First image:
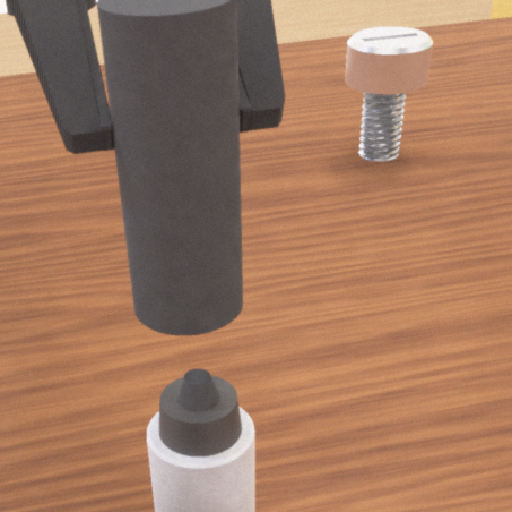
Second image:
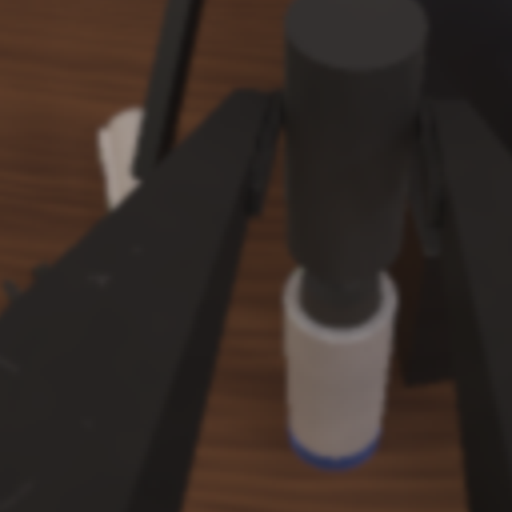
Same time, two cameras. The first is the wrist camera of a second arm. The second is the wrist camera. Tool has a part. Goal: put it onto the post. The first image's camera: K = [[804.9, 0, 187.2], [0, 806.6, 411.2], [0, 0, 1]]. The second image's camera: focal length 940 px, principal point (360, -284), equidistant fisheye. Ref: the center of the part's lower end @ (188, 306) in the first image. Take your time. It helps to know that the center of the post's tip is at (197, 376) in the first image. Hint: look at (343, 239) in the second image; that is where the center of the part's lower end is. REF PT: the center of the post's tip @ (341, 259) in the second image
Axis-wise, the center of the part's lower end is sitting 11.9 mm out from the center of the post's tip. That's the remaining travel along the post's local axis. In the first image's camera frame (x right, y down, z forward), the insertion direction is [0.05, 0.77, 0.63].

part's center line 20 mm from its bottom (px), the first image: (180, 195)
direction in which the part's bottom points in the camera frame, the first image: [0.06, 0.77, 0.64]
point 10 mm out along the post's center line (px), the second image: (343, 226)
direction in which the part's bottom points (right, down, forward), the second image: [-0.05, 0.93, 0.37]
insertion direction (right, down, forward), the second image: [-0.04, 0.93, 0.37]
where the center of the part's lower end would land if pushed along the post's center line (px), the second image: (341, 278)
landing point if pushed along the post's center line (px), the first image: (192, 362)
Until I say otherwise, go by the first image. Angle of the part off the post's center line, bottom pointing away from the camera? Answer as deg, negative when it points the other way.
0
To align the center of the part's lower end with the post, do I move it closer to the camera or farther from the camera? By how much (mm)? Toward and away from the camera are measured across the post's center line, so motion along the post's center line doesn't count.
4.1 mm closer
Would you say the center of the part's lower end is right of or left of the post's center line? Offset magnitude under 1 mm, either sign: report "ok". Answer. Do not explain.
ok
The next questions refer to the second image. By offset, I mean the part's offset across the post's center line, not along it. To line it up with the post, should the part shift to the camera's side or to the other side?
the other side
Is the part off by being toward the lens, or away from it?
Toward the lens, 4.2 mm.
